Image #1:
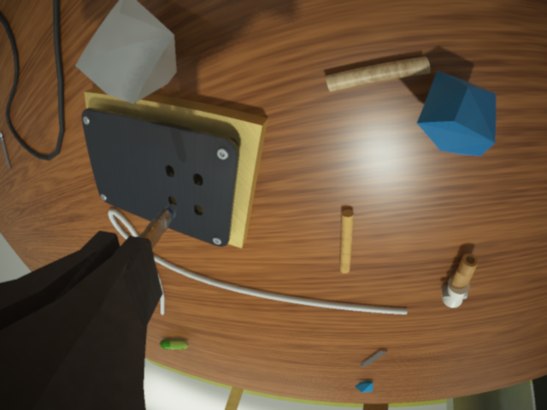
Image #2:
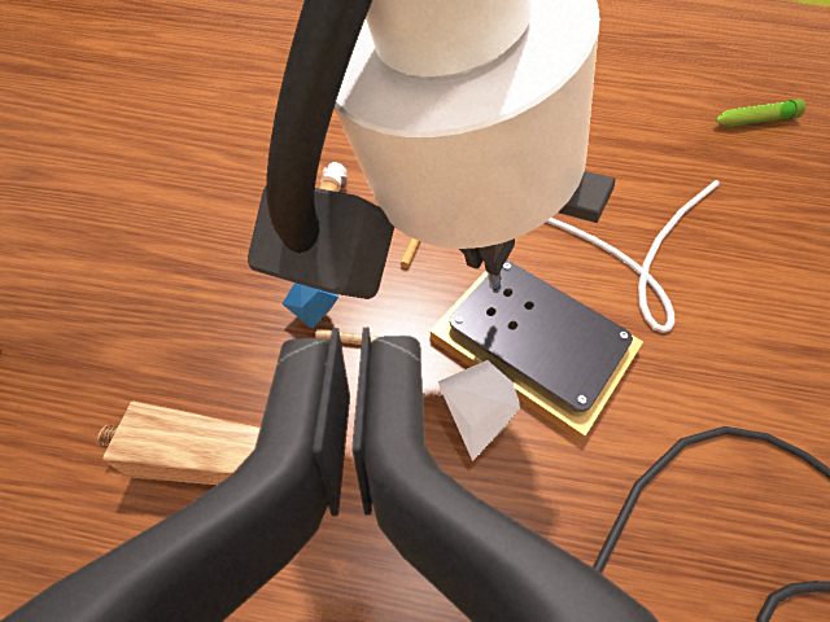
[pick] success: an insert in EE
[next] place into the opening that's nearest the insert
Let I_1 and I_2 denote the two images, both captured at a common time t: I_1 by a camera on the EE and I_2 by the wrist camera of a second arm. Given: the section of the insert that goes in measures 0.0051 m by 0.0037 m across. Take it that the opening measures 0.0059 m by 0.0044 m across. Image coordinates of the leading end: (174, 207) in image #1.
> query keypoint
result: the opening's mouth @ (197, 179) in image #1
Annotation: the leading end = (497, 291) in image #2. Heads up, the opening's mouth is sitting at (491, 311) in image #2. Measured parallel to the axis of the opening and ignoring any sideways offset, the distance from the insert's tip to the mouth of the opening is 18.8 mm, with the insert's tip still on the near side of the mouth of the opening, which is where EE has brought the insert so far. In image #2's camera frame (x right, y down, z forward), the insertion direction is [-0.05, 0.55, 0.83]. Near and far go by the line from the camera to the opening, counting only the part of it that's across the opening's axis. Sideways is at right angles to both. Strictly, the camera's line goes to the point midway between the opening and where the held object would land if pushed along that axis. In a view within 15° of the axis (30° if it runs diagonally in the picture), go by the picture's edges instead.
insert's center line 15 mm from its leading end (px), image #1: (156, 229)
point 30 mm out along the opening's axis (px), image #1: (157, 228)
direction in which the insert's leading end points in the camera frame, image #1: [0.04, -0.44, 0.90]
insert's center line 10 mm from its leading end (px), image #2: (495, 281)
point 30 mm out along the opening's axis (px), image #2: (501, 277)
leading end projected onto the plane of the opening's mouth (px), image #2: (491, 312)
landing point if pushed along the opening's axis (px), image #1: (197, 179)
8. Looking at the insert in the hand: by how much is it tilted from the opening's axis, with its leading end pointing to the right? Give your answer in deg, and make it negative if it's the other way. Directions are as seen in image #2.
13
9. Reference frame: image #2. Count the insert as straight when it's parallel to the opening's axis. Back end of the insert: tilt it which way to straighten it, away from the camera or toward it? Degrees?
Away from the camera, 10°
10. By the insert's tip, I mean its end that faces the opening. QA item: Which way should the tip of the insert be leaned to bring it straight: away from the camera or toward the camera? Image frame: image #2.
The tip should be leaned 10° toward the camera.
